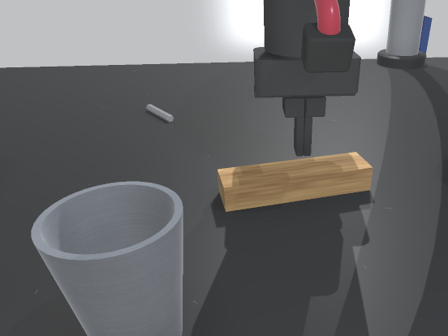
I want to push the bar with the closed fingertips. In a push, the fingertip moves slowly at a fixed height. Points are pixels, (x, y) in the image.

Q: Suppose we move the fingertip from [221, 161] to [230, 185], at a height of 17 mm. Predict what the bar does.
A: It slides, and turns counterclockwise by about 20° (seen from above).
